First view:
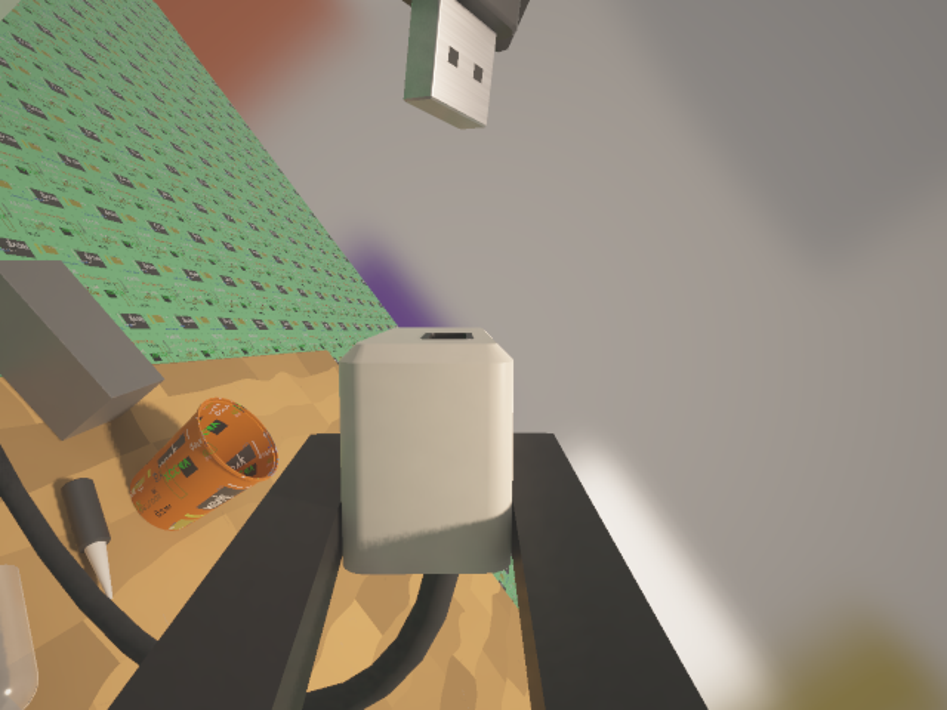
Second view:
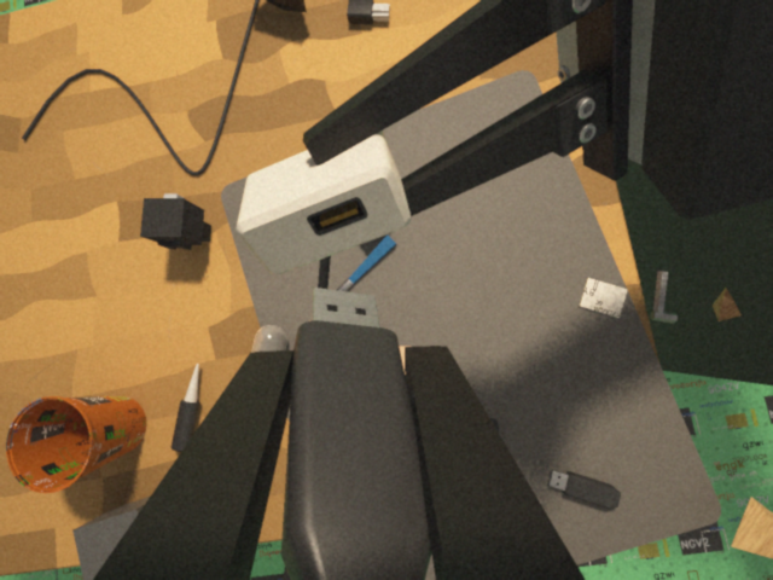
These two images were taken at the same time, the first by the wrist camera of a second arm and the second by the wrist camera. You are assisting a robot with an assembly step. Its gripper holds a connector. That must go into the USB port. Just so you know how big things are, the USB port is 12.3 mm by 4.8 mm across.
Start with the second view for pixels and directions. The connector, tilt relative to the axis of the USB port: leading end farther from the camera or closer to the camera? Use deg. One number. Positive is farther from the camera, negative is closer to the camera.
+7
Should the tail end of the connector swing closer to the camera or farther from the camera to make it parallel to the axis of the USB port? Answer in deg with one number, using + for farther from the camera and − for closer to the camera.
+7
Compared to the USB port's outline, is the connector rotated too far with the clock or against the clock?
with
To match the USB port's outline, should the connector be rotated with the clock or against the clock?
against
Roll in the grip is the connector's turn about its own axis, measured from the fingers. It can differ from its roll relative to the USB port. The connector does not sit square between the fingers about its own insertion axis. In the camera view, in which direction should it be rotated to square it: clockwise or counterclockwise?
Counterclockwise
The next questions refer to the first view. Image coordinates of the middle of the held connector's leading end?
[446, 115]
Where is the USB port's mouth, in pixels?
[447, 335]
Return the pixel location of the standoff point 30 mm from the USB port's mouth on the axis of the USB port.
[447, 99]
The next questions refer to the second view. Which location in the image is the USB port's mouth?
[337, 216]
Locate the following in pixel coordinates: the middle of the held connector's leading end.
[342, 299]
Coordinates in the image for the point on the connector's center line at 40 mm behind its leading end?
[356, 501]
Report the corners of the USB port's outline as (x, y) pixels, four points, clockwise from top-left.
[309, 218], [357, 199], [365, 215], [318, 233]
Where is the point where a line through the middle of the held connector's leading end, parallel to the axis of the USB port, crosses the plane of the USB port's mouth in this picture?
[337, 217]
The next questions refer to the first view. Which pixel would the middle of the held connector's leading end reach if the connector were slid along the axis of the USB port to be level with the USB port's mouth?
[447, 335]
